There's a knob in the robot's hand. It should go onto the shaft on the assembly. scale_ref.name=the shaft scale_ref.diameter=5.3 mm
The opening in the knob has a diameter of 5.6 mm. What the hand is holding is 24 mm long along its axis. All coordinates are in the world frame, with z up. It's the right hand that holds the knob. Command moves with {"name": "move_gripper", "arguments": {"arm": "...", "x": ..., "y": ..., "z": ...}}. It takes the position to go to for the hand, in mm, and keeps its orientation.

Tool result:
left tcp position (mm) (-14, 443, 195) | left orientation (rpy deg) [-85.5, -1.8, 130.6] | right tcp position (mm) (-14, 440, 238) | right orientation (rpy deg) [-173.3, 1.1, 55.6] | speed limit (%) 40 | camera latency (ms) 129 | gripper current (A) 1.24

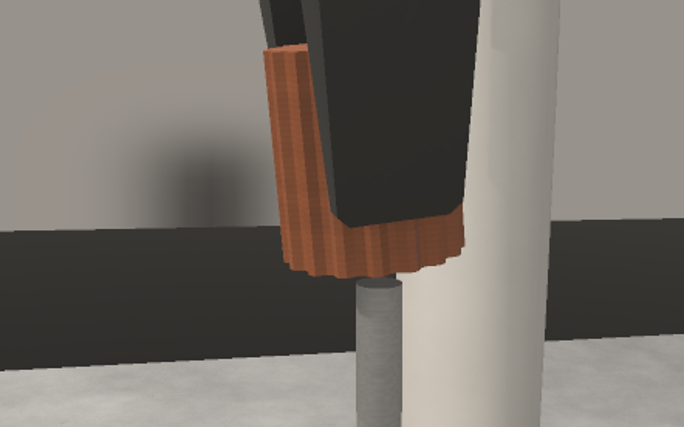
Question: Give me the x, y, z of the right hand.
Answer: (-14, 440, 238)
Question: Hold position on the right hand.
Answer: {"name": "move_gripper", "arguments": {"arm": "right", "x": -14, "y": 440, "z": 238}}
